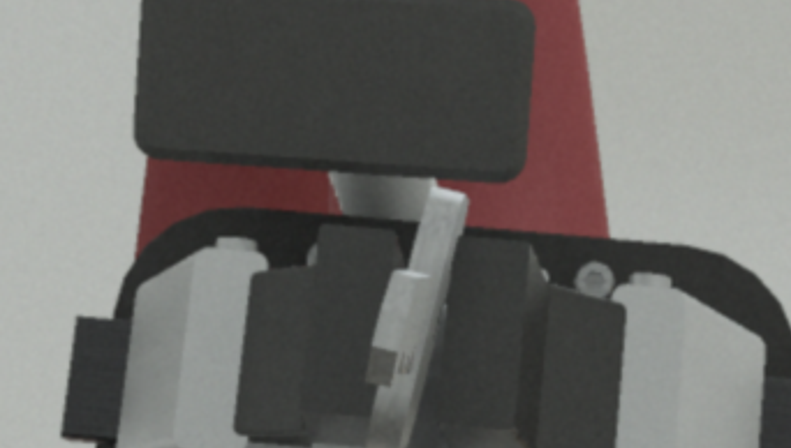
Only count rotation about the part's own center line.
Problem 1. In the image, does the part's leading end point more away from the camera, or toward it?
toward
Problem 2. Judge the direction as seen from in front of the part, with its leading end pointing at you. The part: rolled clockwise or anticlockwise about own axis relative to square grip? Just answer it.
clockwise
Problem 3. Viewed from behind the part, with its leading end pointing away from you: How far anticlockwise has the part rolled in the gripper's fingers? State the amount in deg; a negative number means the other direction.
9
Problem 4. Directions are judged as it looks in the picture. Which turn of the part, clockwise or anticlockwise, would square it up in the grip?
anticlockwise
